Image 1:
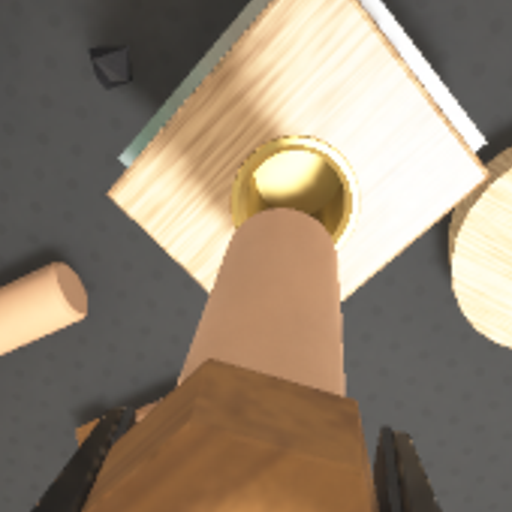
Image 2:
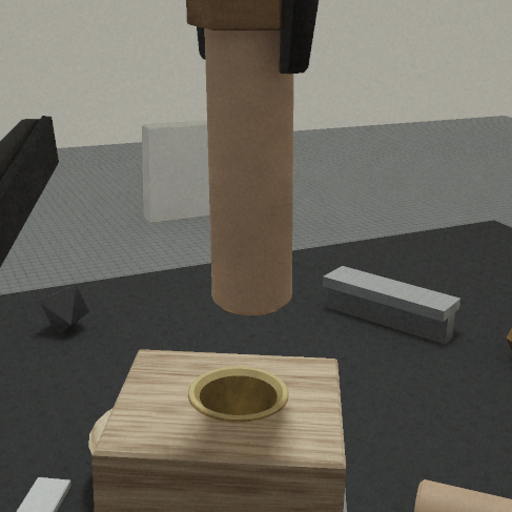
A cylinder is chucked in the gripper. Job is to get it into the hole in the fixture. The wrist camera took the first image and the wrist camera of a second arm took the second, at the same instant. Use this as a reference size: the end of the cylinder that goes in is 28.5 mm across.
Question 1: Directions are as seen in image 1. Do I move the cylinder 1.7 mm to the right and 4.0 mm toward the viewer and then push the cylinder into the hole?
Not yet. Swing the cylinder's back end 2.5° away from the viewer, pivoting on its tip. Then make that move, and guide it straight in.
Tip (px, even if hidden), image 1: (281, 265)
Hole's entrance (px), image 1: (294, 206)
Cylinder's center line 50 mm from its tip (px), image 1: (268, 347)
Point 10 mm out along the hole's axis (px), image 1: (293, 217)
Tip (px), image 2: (252, 299)
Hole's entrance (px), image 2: (238, 390)
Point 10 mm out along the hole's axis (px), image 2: (239, 366)
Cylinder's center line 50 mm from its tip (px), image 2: (250, 165)
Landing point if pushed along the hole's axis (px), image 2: (249, 389)
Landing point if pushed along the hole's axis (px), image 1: (287, 219)
